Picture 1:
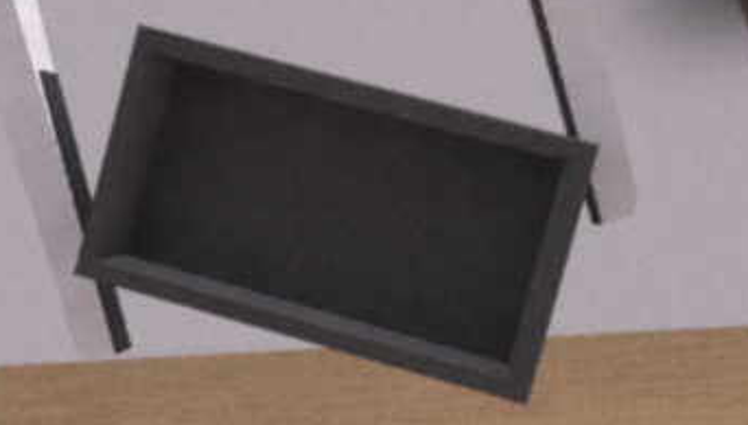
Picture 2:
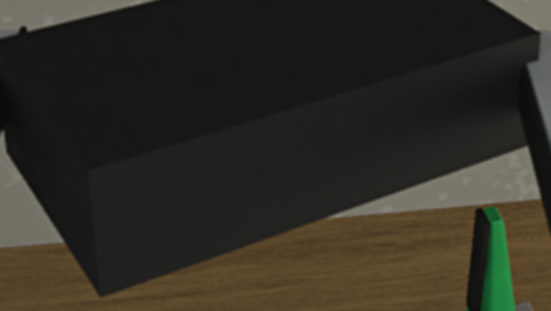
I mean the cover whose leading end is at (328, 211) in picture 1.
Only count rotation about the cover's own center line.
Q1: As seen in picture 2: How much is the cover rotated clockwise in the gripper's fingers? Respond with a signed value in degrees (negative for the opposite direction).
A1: -31
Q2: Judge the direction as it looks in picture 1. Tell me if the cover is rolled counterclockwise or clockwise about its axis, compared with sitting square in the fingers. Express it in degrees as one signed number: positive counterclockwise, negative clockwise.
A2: -31
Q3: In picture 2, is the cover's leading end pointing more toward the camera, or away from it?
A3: Away
